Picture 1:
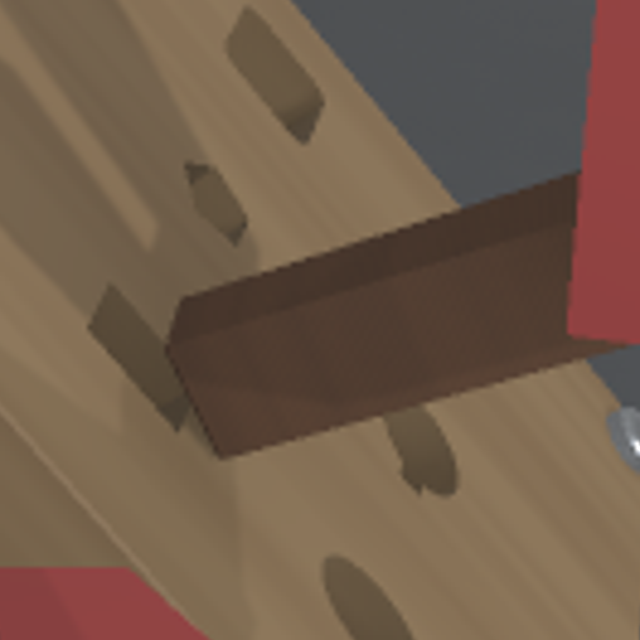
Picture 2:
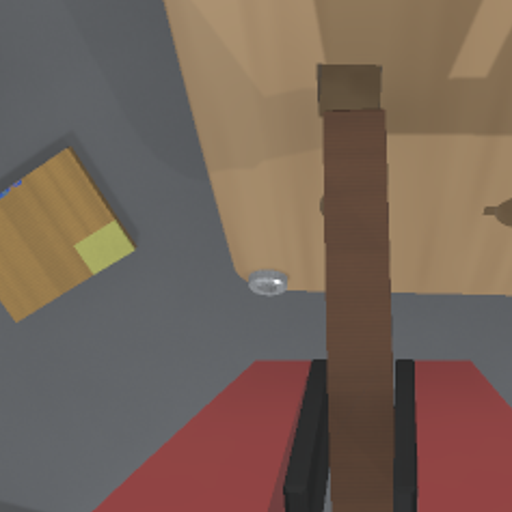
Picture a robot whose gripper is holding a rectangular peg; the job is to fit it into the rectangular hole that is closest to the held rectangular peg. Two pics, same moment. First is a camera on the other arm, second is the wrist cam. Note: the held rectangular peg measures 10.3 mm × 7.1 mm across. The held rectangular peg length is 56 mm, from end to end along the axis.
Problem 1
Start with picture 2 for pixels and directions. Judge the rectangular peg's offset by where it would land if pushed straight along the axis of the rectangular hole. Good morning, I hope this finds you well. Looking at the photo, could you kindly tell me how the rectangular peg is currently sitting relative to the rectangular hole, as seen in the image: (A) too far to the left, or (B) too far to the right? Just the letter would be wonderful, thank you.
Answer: B
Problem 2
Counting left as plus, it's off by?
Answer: -1 mm
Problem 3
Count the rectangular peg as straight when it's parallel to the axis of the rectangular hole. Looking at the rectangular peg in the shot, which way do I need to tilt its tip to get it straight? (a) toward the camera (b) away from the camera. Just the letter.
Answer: b
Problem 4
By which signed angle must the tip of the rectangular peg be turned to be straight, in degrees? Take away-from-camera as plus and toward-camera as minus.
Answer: +15.8°
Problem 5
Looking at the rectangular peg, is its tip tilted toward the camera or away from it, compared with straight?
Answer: toward
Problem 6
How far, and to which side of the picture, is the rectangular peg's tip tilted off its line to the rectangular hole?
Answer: 2.8° to the left
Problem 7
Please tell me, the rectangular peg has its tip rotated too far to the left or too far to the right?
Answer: Too far to the left.
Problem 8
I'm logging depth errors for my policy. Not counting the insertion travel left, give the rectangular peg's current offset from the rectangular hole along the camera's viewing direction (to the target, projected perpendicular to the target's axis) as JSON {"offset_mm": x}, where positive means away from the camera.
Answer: {"offset_mm": 4}
